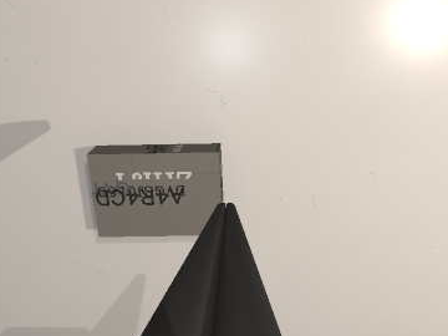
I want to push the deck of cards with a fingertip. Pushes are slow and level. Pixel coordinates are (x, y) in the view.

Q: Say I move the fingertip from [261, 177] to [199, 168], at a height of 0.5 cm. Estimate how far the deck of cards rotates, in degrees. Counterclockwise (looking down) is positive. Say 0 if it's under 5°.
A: 8
